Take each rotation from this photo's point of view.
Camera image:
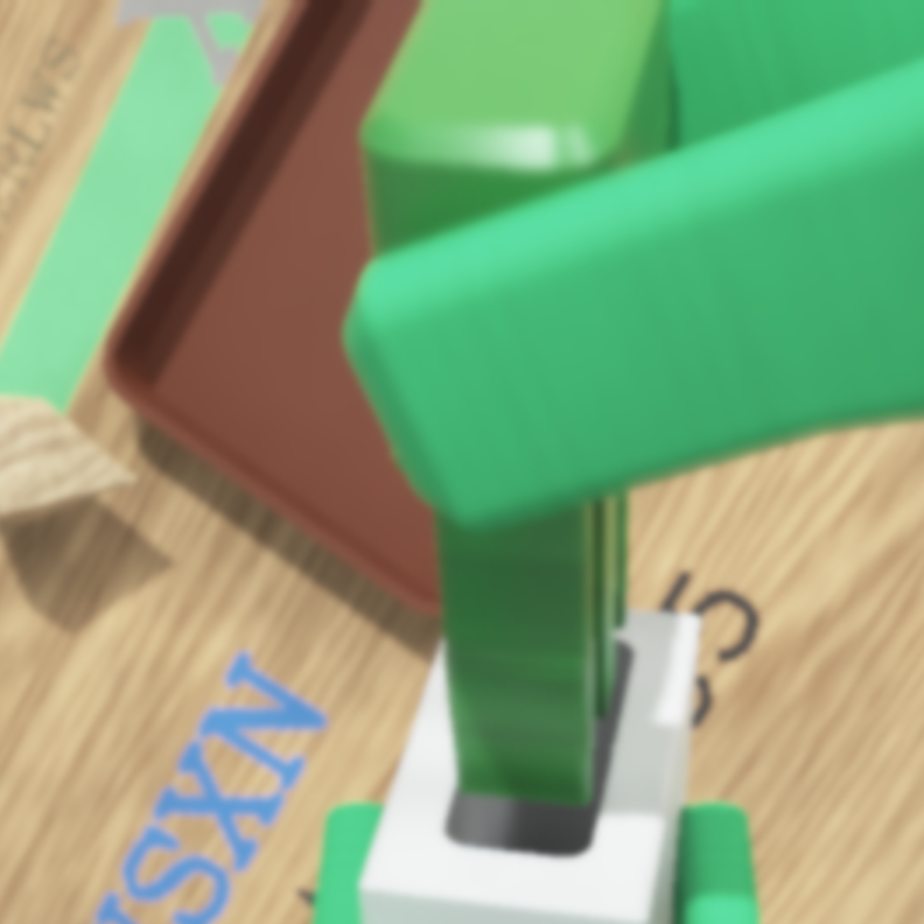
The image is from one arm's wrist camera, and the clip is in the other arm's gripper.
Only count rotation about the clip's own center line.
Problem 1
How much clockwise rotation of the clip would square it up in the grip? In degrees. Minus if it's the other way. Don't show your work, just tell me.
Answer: 0
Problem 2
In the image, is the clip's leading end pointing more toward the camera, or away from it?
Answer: Away
